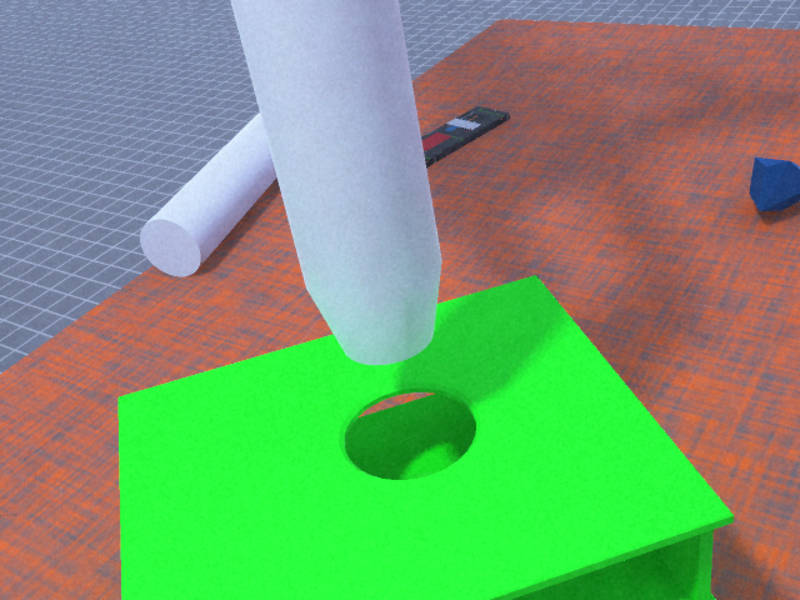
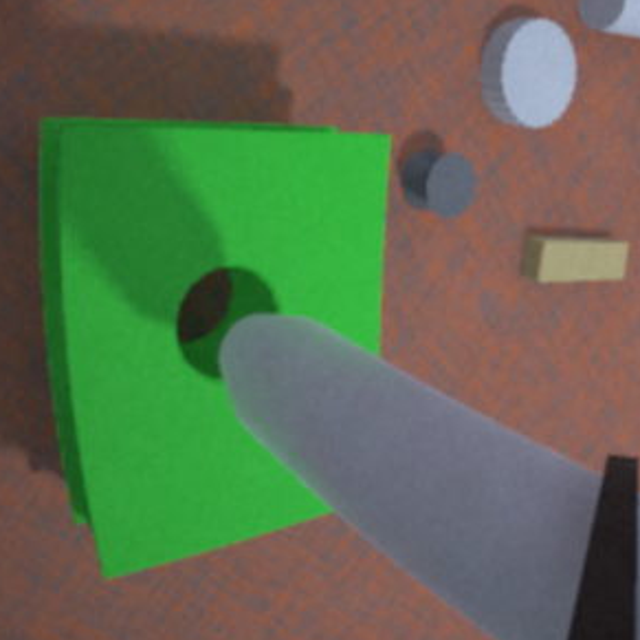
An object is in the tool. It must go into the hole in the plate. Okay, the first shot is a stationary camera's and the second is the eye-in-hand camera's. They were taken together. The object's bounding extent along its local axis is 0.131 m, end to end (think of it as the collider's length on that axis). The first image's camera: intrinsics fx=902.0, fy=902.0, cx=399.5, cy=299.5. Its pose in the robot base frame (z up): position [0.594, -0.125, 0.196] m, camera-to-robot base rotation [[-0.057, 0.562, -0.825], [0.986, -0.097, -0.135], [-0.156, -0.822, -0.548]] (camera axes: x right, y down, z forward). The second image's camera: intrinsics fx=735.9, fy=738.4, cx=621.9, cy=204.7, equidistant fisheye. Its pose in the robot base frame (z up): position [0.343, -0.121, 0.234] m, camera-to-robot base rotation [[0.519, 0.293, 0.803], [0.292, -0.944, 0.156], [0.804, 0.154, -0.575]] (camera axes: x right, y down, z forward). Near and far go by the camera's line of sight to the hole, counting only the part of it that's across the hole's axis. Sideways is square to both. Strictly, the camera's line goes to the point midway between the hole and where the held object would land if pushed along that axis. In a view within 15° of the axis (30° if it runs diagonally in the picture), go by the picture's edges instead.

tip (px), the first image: (388, 337)
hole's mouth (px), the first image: (409, 428)
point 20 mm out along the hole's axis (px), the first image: (395, 360)
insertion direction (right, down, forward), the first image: [0.16, 0.82, 0.55]
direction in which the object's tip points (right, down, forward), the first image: [0.17, 0.84, 0.51]
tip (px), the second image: (257, 355)
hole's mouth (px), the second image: (229, 324)
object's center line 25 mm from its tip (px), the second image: (305, 392)
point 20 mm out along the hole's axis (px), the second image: (262, 347)
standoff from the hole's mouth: 24.1 mm
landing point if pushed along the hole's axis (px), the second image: (218, 326)
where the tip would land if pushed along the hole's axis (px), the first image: (404, 419)
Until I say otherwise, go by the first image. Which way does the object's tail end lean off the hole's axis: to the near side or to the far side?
far side
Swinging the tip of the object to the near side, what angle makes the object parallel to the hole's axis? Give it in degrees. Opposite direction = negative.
-3
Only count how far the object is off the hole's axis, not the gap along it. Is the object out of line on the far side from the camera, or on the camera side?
On the far side from the camera, 3.3 mm.
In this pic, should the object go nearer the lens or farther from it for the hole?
Nearer
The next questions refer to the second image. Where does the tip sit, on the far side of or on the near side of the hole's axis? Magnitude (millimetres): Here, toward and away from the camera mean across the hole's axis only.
2.5 mm to the near side
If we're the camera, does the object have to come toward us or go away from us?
away from us
